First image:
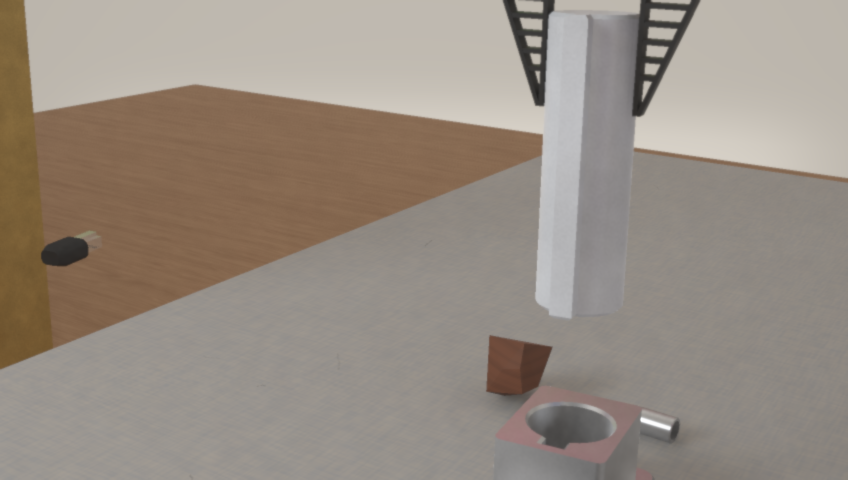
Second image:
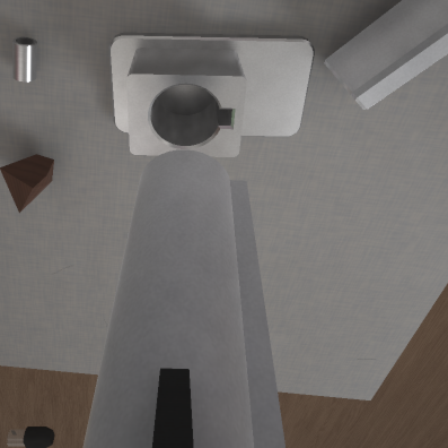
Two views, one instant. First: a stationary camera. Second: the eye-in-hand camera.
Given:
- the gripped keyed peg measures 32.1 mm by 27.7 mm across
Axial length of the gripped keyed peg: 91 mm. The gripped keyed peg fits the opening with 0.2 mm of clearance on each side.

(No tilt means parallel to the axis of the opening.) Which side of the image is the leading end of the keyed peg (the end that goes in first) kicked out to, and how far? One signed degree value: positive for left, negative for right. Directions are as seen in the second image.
-2.2°
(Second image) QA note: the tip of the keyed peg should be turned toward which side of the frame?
Left
